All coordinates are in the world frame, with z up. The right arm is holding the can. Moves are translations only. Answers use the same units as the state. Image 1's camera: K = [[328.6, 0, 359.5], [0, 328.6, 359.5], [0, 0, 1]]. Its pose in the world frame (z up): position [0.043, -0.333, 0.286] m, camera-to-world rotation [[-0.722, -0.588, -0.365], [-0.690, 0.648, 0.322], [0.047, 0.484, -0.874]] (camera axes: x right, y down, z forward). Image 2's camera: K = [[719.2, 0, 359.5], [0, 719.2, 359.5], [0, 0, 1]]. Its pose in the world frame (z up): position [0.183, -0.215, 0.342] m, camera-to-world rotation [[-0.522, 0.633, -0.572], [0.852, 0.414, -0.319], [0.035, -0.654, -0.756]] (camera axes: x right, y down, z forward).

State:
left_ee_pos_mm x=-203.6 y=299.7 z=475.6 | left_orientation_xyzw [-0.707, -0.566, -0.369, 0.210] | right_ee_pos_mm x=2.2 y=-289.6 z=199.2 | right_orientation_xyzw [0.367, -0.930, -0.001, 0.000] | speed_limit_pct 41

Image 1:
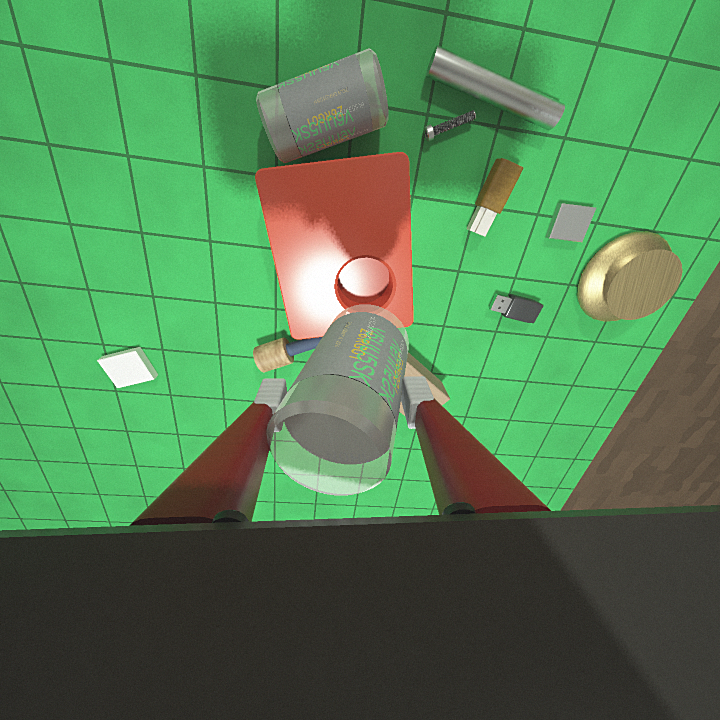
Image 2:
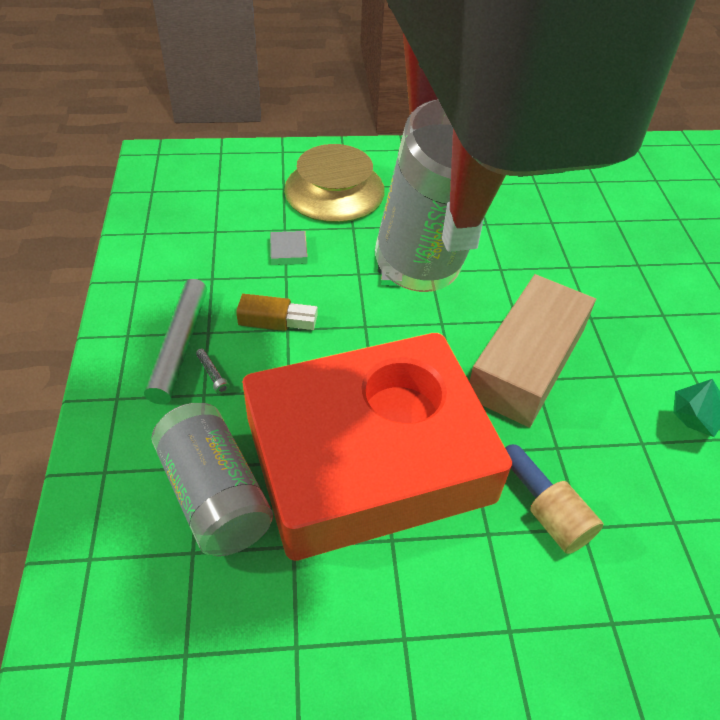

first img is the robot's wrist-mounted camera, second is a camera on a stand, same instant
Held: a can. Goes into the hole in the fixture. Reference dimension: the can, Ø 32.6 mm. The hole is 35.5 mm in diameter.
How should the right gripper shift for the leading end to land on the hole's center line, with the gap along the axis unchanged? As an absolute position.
x=-2.4 y=-290.2 z=199.2

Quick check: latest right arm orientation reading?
[0.367, -0.930, -0.001, 0.000]
